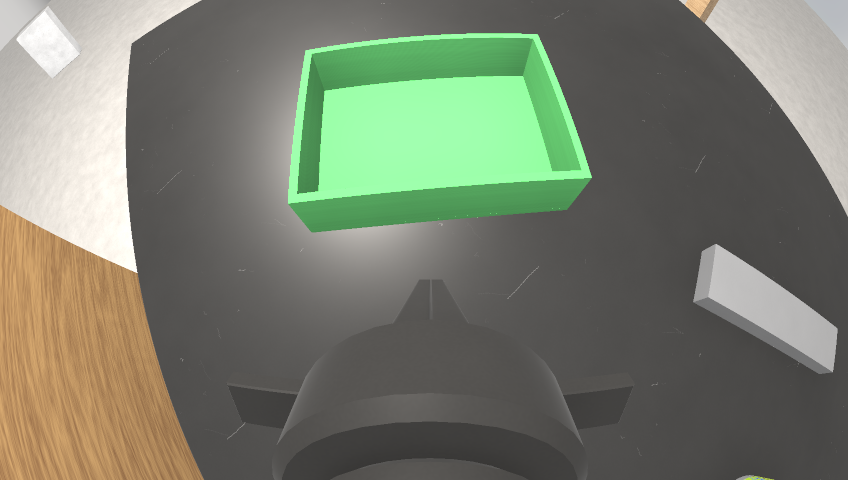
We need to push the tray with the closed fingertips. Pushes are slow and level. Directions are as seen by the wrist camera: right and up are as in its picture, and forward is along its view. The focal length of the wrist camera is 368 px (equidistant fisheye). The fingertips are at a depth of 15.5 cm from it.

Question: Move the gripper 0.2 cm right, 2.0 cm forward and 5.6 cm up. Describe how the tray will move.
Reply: It slides along with almost no turn.
